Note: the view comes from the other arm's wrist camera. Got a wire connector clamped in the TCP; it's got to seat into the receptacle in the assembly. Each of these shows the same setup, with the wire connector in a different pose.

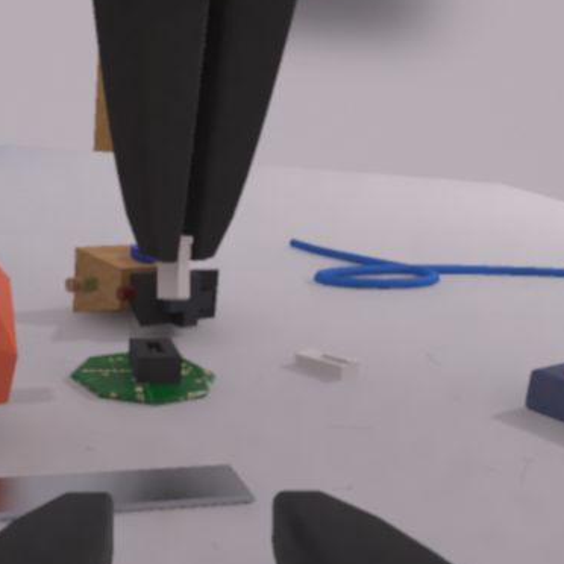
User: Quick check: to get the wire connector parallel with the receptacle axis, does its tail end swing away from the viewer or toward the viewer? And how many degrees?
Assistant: Toward, 14°

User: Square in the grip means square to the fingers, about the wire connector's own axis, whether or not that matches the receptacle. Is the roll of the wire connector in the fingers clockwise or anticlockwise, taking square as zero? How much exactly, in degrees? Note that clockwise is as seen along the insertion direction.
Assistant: Anticlockwise, 1°

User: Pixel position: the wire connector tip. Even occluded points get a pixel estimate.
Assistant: (173, 298)

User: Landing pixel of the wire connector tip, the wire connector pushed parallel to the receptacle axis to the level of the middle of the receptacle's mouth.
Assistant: (169, 348)

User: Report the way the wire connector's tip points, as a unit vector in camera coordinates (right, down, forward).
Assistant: [-0.02, 1.00, -0.01]

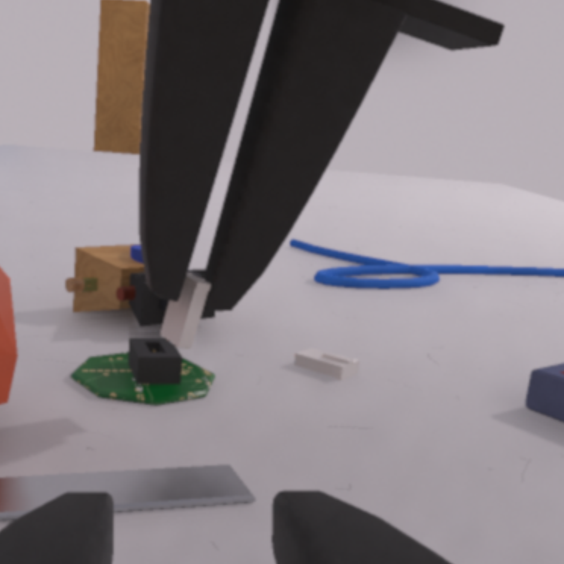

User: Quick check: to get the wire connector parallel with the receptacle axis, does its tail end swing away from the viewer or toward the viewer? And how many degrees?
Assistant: Toward, 2°

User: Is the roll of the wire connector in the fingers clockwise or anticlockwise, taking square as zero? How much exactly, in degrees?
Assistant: Anticlockwise, 19°

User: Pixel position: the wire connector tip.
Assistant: (175, 342)

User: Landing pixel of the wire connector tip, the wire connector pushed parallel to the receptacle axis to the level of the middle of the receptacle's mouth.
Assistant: (172, 374)

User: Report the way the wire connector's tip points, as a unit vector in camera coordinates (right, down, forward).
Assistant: [-0.27, 0.94, 0.20]
